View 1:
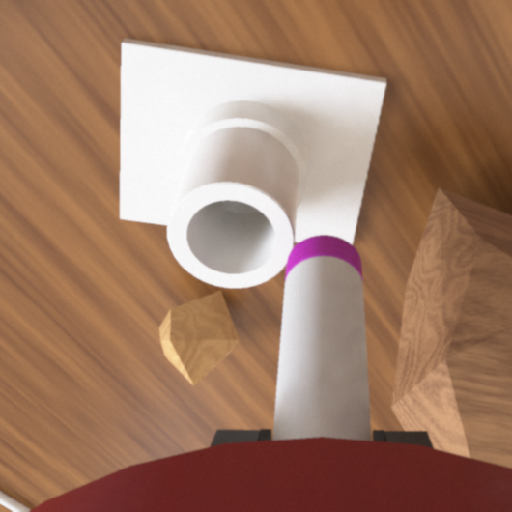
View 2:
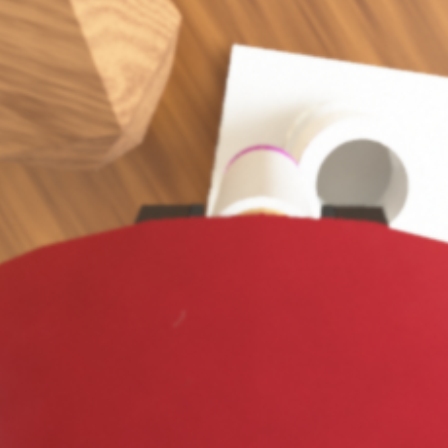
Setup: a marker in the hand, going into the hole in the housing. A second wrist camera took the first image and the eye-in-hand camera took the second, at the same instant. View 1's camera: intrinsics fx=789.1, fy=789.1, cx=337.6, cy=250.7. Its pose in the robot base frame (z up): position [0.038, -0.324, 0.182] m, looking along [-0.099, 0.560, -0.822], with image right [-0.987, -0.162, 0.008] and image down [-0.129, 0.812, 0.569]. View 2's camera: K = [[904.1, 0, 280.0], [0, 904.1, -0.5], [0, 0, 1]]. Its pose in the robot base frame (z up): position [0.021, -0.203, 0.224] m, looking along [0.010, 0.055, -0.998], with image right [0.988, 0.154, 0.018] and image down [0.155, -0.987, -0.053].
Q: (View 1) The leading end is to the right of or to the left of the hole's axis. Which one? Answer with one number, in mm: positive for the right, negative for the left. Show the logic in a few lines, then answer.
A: Leading end at (324, 263), hole at (231, 238)
Gap along the axis ≈ 7.4 mm
Pushed straight in, it lands at (324, 243)
Its miss has a component of 93.3 px to the right
Scale that way ≈ 4.63 px/mm
Offset = 93.3 / 4.63 = 20.2 mm
Answer: +20.2
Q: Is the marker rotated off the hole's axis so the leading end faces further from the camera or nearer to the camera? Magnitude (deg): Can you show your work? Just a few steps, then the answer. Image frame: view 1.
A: Leading end at (324, 263)
30 mm back along its center line: (323, 361)
If it were straight, that would be at (323, 361)
The difference has a component of 0.0 px further from the camera
At about 4.19 px/mm, that's 0.0 / 4.19 = 0.0 mm
Its tail end leans asin(0.0 / 30) = 0° that way
Answer: 0°
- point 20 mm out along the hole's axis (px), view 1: (220, 295)
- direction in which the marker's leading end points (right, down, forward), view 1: [-0.01, -0.57, 0.82]
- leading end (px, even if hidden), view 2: (262, 185)
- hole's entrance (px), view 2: (362, 185)
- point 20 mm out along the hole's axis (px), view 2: (374, 202)
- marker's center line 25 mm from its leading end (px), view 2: (262, 208)
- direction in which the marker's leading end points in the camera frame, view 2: [-0.02, 0.05, 1.00]
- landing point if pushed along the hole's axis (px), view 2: (262, 179)
